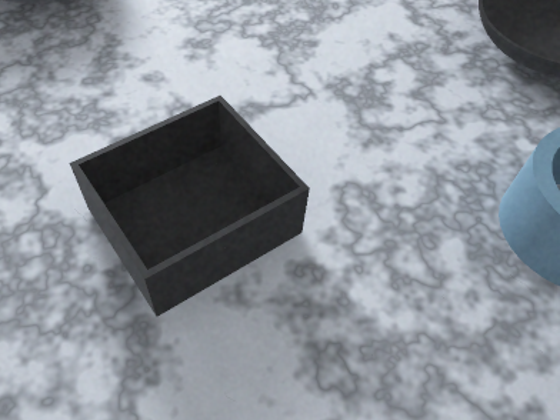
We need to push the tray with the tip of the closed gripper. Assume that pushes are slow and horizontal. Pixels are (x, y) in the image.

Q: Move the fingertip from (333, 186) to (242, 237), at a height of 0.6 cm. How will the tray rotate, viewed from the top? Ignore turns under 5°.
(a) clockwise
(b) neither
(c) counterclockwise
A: a
